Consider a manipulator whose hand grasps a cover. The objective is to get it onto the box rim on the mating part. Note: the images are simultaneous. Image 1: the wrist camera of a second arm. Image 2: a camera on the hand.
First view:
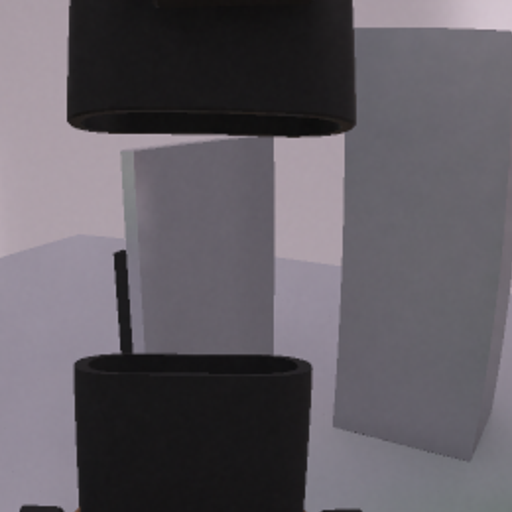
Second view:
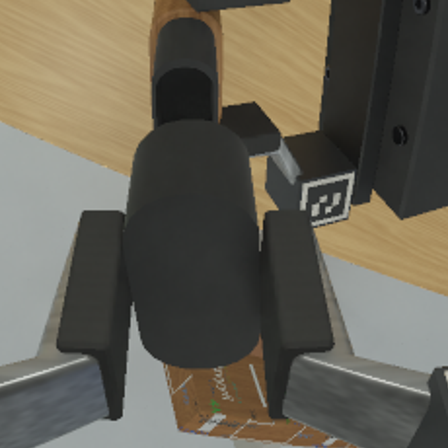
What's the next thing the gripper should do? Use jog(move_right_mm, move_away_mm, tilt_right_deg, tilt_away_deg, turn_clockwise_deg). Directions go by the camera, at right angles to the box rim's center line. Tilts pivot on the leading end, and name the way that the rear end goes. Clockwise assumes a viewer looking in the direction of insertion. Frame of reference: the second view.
jog(-1.8, 2.1, 0, 0, 4)
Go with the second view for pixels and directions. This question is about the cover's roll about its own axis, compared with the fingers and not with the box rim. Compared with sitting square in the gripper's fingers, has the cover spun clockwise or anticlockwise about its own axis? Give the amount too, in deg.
Anticlockwise, 4 degrees
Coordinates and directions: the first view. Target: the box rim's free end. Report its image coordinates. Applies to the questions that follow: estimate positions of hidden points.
[193, 363]
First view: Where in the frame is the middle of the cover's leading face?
[212, 124]
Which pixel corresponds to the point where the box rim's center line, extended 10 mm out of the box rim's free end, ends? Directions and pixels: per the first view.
[193, 279]
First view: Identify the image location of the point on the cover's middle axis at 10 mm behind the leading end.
[212, 41]
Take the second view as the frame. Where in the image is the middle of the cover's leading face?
[195, 212]
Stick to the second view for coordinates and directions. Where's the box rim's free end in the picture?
[185, 127]
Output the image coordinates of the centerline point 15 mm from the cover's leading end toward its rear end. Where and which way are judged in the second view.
[195, 283]
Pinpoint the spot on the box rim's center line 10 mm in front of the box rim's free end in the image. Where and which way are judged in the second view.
[184, 157]
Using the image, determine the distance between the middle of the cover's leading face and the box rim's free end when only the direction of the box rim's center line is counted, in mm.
28.0 mm
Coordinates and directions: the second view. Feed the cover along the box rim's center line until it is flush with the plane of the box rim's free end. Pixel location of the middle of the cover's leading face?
[194, 118]
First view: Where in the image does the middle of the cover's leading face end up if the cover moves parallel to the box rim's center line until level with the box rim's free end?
[210, 366]
